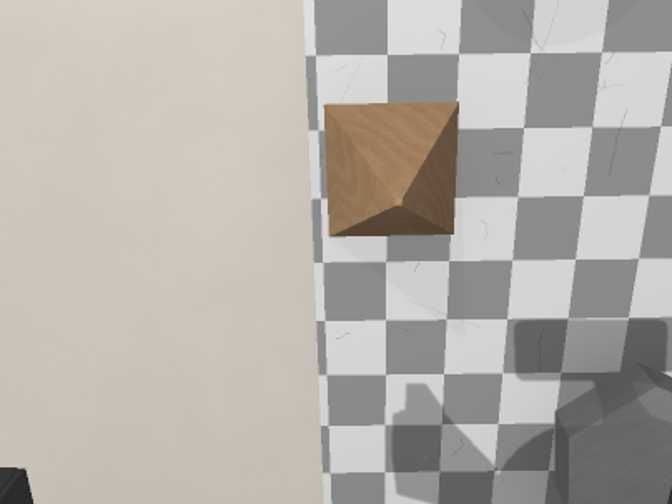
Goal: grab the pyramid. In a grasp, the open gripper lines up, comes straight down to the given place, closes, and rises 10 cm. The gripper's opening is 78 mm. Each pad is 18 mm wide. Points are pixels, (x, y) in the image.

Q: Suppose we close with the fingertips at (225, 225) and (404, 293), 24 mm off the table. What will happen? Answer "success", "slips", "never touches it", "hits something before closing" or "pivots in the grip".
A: never touches it
